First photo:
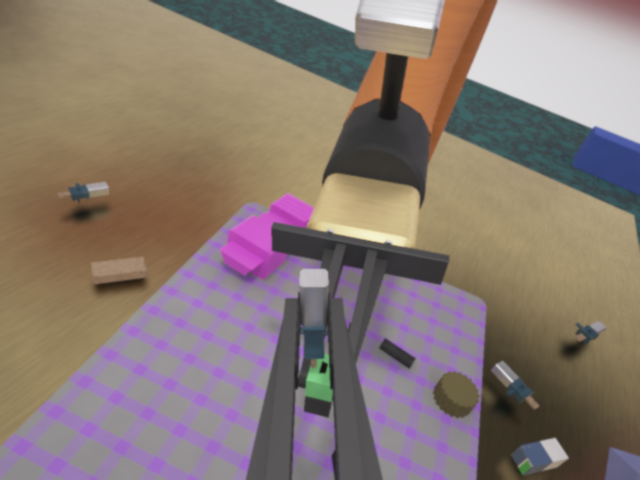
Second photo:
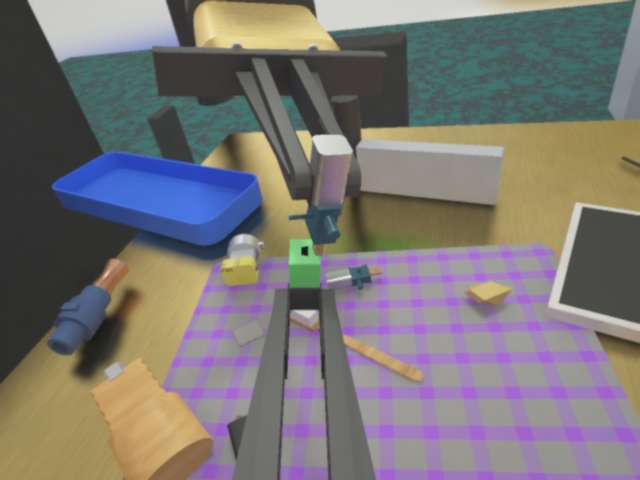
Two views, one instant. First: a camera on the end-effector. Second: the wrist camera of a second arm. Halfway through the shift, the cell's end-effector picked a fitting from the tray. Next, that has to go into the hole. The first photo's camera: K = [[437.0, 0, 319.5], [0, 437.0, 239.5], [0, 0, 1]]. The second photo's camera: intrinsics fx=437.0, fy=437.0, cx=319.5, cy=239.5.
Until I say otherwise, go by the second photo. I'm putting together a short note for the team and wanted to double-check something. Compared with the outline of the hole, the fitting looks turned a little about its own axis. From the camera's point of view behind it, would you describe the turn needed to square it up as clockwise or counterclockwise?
Clockwise
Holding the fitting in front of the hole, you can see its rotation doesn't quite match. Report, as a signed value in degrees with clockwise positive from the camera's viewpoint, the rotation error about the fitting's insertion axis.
-13 degrees
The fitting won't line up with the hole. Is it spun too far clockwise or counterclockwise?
It's spun 13° too far counterclockwise.
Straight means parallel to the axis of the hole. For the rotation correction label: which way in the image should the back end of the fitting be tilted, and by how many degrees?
Left, 5°
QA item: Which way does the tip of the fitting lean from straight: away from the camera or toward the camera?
The tip leans 5° away from the camera.
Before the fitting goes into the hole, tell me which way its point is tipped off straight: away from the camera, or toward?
Away
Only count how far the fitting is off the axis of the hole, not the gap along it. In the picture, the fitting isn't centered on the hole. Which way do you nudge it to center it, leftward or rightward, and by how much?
Leftward, 4 mm
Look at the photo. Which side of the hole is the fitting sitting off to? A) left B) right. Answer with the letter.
B
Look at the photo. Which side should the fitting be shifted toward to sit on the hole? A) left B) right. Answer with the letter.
A
